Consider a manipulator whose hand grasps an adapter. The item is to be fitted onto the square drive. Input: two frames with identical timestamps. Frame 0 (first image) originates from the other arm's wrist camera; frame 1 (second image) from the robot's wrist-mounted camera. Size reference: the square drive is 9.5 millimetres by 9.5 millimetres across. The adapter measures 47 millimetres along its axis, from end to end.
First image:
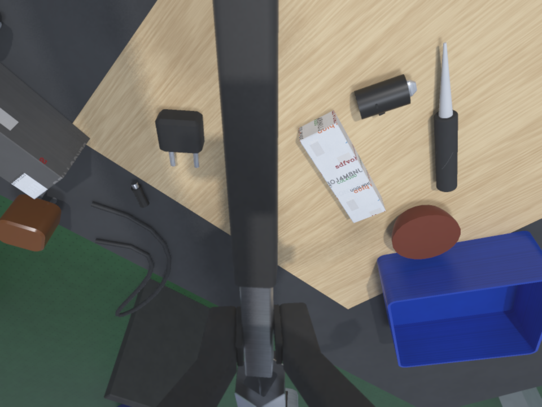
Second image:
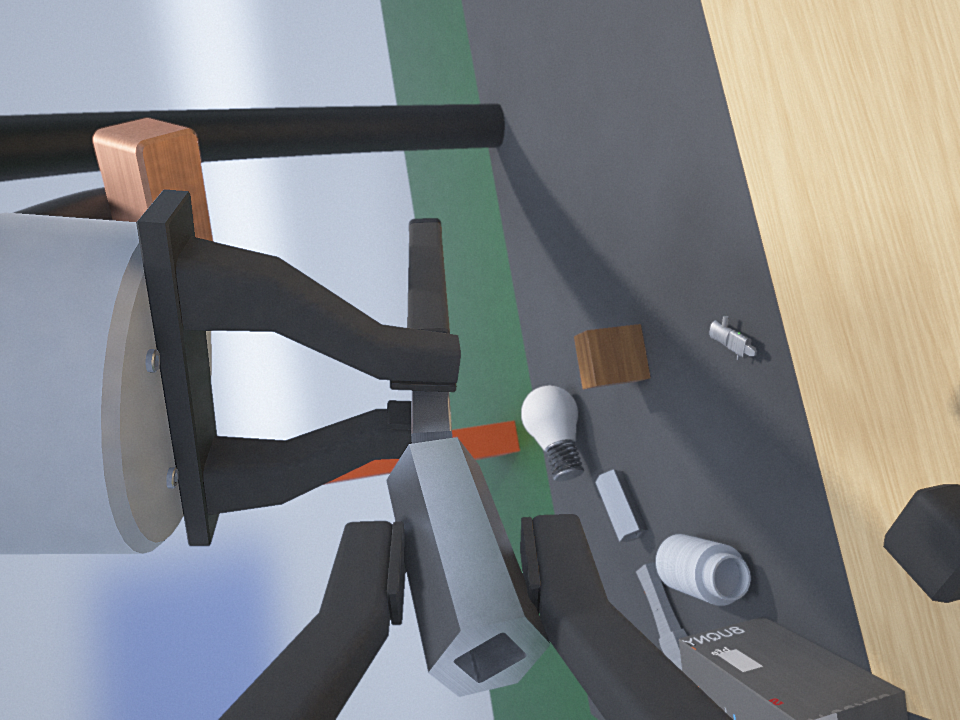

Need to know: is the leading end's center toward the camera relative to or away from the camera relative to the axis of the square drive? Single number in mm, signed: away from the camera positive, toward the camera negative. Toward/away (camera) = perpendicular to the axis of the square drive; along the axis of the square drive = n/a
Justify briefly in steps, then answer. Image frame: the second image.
The second image: leading end at (433, 471), square drive at (432, 447)
The first image: leading end at (260, 378), square drive at (259, 364)
Let g be the gap along the axis, d the offset away from the second image's camera, and s the offset to the right in the second image
s ≈ 0.0 mm
In the second image it looks 5.4 mm out along the axis: 0.66 g + 0.75 d = 5.4
In the first image it looks 0.0 mm across the axis (right is positive): -0.99 d + 0.12 s = 0.0
Solving: g = 8.2 mm, d = 0.0 mm
Answer: 0.0
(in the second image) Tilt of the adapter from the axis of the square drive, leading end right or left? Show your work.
Leading end at (433, 471)
30 mm back along its center line: (465, 577)
If it were straight, that would be at (436, 582)
The difference has a component of 29.2 px right
At about 5.33 px/mm, that's 29.2 / 5.33 = 5.5 mm
Its back end leans asin(5.5 / 30) = 11° that way, so its leading end points left
Answer: Left
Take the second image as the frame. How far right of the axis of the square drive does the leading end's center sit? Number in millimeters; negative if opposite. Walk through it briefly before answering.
Leading end at (433, 471), square drive at (432, 447)
Gap along the axis ≈ 8.2 mm
Pushed straight on, it lands at (432, 447)
Its miss has a component of 0.0 px left
Scale that way ≈ 4.26 px/mm
Offset = 0.0 / 4.26 = 0.0 mm
Answer: 0.0
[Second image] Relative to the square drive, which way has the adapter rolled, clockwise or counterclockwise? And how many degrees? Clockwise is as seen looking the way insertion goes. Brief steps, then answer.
Across its leading end, its midline runs from (398, 492) to (468, 450)
Matched to the square drive, that would run from (392, 479) to (473, 464)
So it's rolled about 27° counterclockwise
Answer: Counterclockwise, 27°
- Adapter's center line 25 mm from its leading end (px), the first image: (263, 405)
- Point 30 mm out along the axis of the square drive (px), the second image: (435, 548)
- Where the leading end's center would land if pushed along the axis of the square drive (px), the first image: (259, 365)
